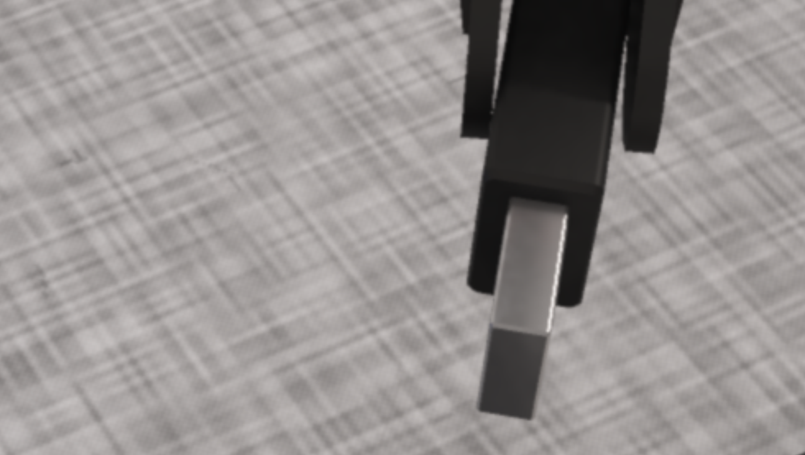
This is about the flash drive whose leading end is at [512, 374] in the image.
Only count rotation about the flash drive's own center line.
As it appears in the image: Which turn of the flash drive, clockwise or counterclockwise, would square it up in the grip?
counterclockwise
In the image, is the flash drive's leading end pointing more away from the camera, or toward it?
toward
